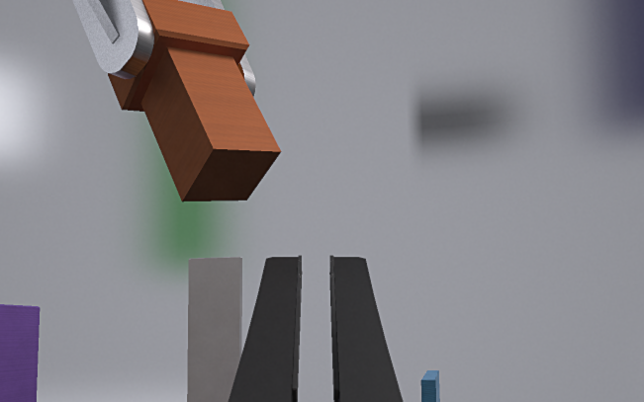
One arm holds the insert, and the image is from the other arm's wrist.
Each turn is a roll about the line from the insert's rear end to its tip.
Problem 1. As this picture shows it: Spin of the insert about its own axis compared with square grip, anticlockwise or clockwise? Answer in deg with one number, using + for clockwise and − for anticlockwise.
-16
